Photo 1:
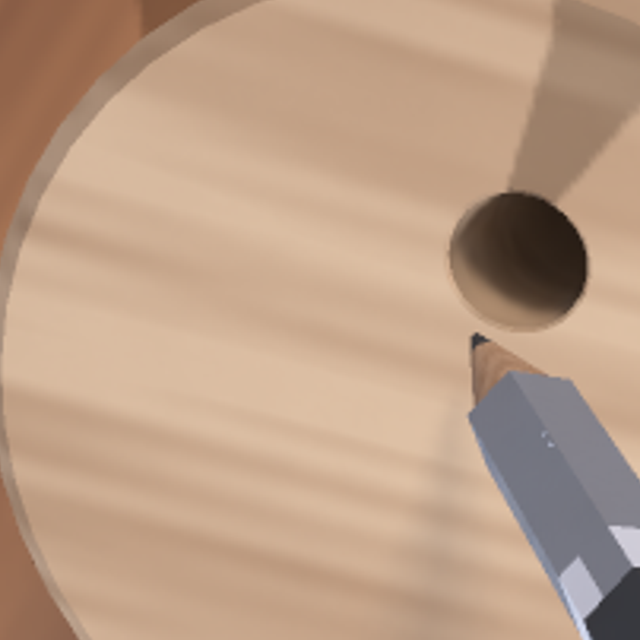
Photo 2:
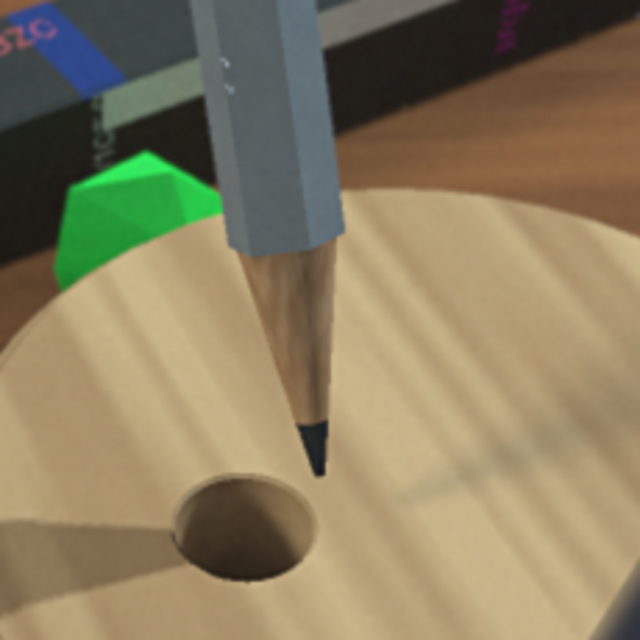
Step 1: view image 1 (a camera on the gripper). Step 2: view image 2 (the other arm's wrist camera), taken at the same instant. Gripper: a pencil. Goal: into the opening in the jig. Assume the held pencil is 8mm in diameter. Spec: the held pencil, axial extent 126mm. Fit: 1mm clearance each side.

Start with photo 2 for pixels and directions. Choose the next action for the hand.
Tilt the pencil's tail end 12° to the right and 26° toward the viewer, pivoting on its leading end. Move the pencil 0.5 cm to the left and 0.2 cm toward the viewer. Then push it straight in.

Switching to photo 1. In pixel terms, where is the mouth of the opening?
[517, 261]

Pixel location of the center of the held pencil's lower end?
[476, 338]

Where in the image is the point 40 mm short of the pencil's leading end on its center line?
[614, 562]

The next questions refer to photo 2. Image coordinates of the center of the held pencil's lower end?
[319, 475]

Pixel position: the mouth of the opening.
[244, 526]

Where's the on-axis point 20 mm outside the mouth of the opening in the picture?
[255, 319]

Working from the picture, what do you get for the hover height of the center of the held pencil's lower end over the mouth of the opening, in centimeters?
0.4 cm

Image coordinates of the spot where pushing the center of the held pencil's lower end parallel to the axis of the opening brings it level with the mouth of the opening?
[316, 512]

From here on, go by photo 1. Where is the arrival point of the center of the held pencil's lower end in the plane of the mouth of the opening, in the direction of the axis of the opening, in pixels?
[491, 327]
